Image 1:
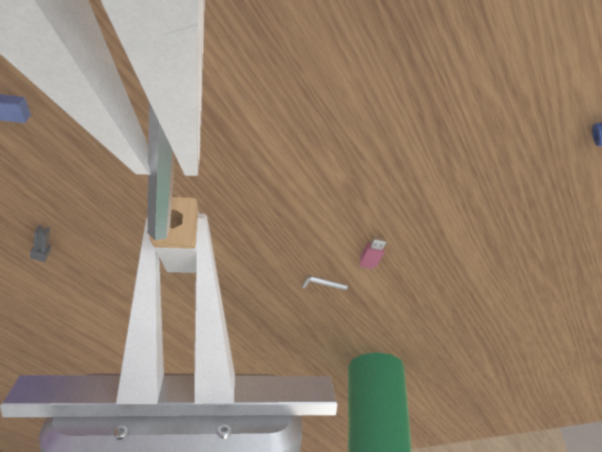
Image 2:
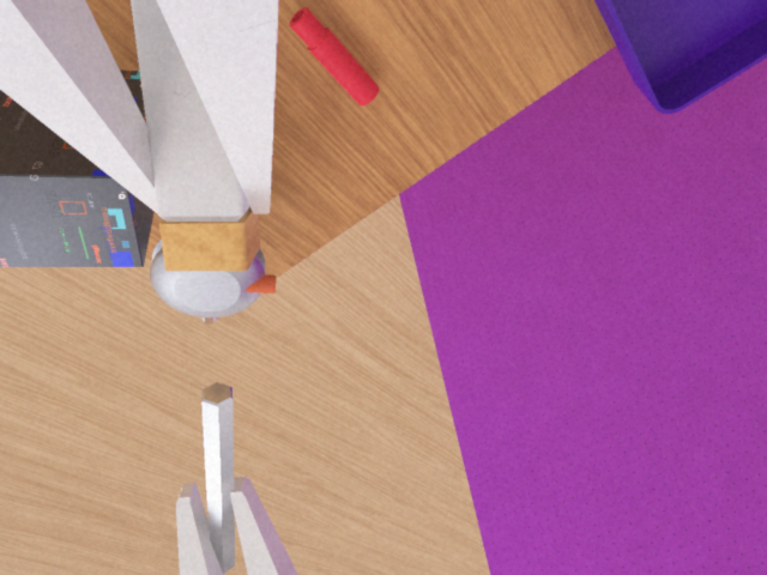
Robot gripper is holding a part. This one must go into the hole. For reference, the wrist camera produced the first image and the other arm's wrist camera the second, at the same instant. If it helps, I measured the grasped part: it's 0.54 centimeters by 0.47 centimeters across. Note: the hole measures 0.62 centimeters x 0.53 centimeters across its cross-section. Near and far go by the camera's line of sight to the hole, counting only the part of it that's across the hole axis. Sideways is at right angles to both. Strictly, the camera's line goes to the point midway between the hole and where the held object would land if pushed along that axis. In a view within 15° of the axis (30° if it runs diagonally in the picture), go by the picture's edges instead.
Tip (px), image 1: [158, 232]
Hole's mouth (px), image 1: [173, 218]
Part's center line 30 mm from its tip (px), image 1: [162, 150]
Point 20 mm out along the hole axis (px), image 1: [164, 193]
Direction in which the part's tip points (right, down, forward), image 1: [-0.25, 0.56, 0.79]
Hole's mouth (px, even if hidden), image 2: [215, 257]
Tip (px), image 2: [217, 392]
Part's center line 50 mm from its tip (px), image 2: [223, 560]
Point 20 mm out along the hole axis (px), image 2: [226, 367]
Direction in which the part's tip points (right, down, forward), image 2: [0.13, -0.79, -0.60]
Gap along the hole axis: 19.1 mm
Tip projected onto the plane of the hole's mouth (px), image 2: [205, 278]
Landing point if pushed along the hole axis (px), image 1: [167, 252]

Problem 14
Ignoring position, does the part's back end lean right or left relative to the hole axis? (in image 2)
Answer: Left

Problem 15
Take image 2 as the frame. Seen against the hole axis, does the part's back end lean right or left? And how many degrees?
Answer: Left, 2.8°

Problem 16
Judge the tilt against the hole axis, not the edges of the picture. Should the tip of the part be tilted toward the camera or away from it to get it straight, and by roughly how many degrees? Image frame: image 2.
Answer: Away from the camera, 17.7°

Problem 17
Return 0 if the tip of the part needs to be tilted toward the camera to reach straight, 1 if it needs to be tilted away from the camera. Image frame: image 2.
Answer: 1

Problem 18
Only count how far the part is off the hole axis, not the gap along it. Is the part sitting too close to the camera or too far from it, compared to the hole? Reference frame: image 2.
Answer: Too close

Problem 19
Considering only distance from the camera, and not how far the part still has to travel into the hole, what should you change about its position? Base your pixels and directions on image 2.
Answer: Move it farther from the camera

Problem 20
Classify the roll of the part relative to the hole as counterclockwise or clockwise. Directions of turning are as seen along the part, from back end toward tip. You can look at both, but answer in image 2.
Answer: Clockwise

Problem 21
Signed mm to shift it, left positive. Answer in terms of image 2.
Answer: -1.8 mm

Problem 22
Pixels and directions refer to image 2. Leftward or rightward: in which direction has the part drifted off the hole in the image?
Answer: Leftward

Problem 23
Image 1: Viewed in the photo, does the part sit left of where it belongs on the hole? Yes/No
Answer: Yes

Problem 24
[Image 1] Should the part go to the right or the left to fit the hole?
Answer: It should go to the right.

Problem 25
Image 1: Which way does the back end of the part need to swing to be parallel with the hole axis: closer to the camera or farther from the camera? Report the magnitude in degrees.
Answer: Closer, 12.3°
